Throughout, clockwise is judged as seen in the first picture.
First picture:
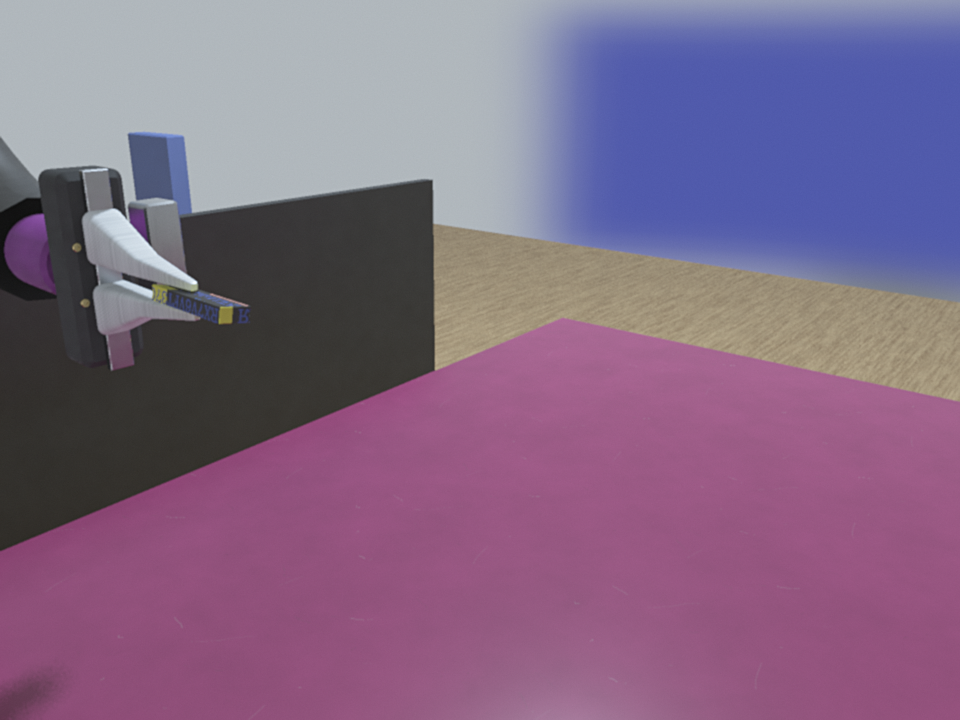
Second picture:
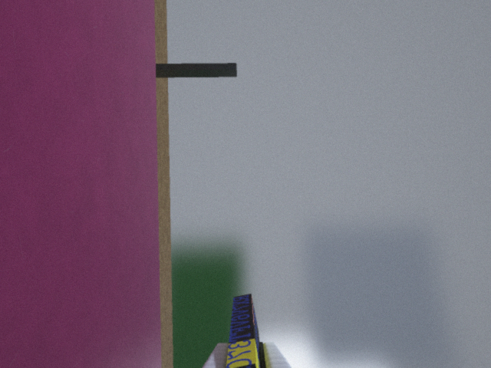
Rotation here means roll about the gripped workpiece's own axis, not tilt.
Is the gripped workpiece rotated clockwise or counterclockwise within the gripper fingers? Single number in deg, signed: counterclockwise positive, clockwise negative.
-10
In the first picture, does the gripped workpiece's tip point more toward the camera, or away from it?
toward
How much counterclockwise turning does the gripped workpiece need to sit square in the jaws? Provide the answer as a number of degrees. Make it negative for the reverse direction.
10
